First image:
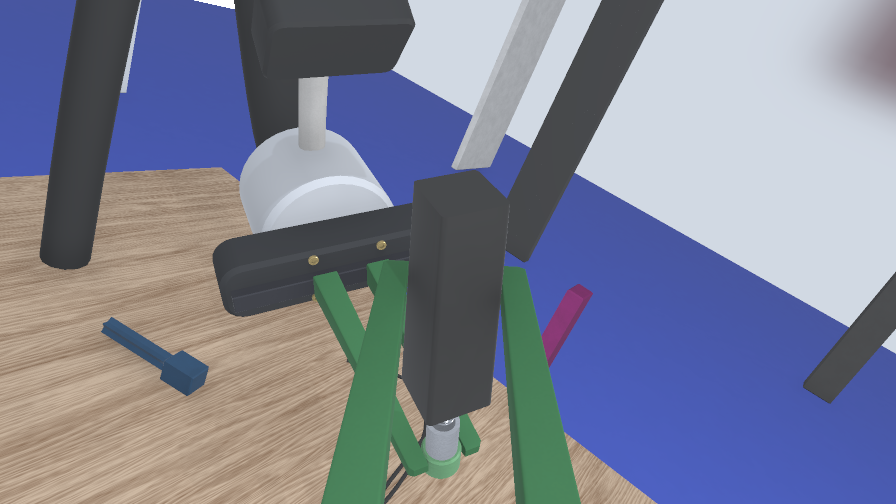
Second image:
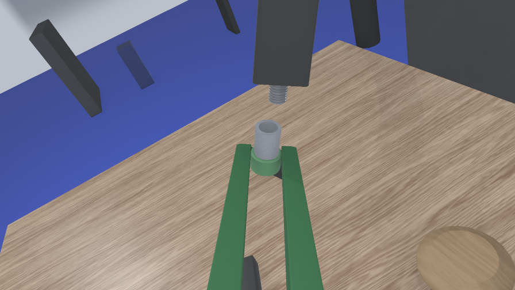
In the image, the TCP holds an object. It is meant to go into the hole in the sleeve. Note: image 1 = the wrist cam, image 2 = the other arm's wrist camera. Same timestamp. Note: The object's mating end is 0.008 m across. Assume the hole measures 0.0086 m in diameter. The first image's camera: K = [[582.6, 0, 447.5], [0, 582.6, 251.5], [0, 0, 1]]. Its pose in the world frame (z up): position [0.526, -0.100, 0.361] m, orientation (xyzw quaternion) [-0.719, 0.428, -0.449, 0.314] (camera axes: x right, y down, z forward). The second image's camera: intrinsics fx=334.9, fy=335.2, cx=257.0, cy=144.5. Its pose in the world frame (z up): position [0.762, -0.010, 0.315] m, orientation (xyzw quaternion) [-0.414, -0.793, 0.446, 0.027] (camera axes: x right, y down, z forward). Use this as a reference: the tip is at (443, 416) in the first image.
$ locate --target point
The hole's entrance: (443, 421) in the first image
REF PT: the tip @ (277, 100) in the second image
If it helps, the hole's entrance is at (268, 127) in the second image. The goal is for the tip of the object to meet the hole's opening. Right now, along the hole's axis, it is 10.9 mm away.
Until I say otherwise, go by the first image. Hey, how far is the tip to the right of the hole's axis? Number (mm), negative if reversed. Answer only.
-0.2

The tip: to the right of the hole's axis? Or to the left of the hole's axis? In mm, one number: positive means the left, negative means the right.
0.2

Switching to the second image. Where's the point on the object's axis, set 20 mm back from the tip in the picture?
(281, 57)

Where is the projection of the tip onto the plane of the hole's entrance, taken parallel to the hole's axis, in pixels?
(275, 120)

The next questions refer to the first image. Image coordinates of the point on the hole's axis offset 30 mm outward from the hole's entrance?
(448, 361)

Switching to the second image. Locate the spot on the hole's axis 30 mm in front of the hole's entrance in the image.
(273, 65)

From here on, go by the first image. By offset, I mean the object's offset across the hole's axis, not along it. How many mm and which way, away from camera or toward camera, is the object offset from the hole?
6.4 mm toward the camera.

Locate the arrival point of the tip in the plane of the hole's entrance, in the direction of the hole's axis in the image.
(441, 436)

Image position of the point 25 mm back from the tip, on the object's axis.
(447, 363)

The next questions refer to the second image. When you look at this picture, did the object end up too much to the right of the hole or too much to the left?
right
